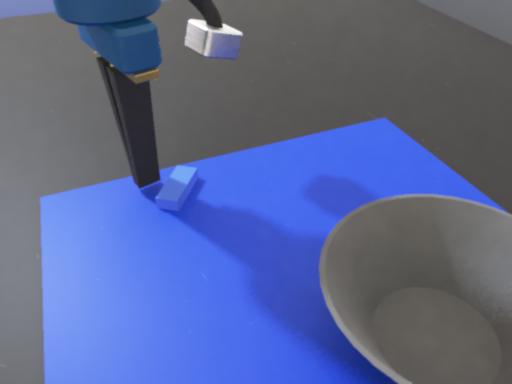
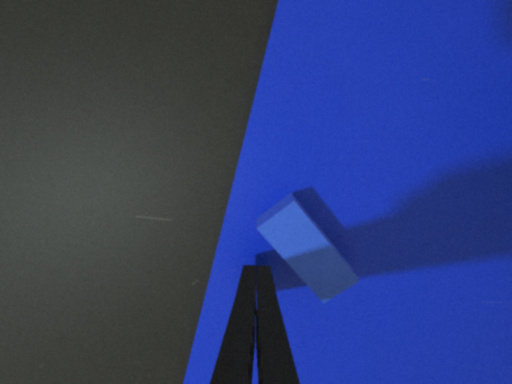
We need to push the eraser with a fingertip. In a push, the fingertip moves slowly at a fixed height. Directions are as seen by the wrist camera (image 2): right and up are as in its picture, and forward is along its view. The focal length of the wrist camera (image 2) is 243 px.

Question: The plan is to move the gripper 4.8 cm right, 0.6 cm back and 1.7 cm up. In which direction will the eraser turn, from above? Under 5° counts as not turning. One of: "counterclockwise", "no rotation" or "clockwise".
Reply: counterclockwise
